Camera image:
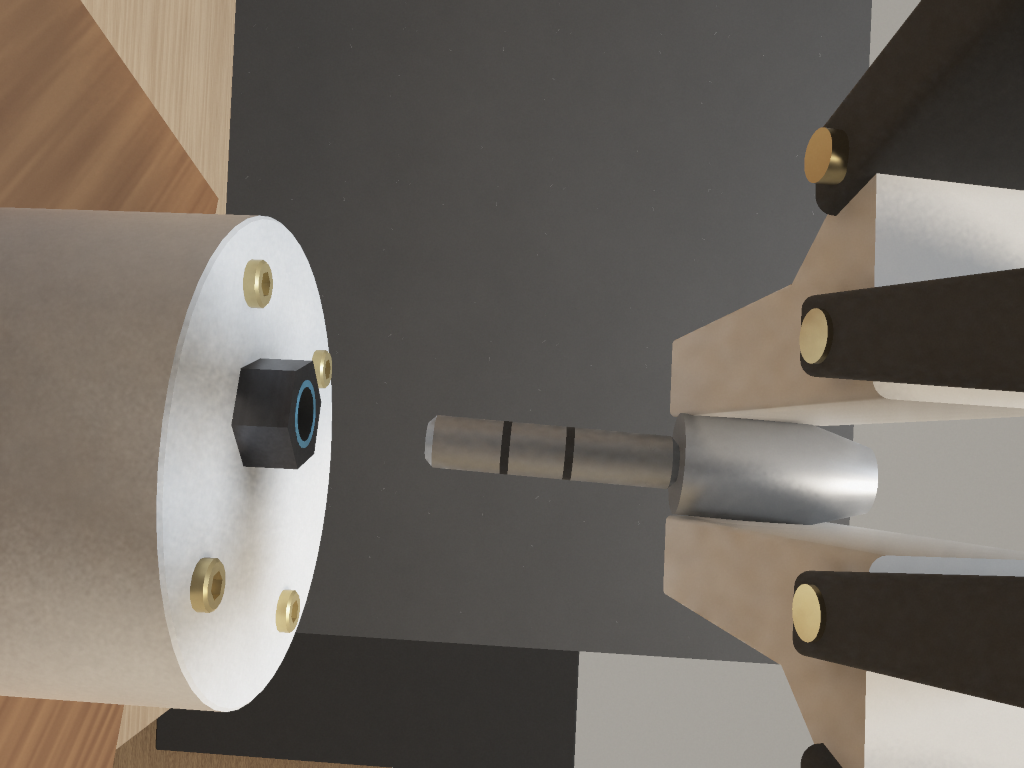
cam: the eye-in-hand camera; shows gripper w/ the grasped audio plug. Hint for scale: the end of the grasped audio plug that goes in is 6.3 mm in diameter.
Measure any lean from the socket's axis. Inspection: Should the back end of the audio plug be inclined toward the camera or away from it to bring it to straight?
The back end should be inclined 3° toward the camera.

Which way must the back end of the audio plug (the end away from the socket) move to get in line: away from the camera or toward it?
Toward it

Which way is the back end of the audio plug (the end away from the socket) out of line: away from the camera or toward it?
Away from the camera

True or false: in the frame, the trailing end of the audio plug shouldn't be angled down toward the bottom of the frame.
True

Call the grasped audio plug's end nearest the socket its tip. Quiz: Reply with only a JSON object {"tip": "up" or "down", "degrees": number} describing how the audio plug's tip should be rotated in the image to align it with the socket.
{"tip": "down", "degrees": 2}

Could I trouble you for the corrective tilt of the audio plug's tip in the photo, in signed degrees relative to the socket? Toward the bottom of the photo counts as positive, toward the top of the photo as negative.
+2°

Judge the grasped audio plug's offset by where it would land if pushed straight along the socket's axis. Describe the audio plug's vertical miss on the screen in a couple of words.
Too far down

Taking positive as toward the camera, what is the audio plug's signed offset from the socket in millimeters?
+3.4 mm

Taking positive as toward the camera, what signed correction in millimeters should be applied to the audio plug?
-3.4 mm
